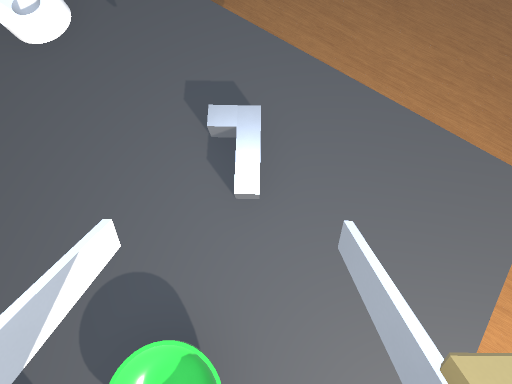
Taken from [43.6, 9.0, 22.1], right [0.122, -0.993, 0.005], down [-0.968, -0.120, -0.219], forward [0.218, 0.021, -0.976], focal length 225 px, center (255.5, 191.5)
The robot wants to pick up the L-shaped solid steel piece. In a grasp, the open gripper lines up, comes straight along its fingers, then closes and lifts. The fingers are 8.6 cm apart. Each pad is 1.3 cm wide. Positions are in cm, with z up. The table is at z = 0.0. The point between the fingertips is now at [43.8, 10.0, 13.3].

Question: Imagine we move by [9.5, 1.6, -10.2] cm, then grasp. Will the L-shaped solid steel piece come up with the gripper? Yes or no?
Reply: No

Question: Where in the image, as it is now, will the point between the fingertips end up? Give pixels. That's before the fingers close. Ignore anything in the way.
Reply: [239, 131]

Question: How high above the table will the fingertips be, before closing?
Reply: 3.1 cm

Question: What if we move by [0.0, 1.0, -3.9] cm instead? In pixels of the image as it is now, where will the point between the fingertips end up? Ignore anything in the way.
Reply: [219, 233]

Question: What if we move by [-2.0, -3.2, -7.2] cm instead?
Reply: [283, 272]

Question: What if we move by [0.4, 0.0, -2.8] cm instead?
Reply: [236, 227]
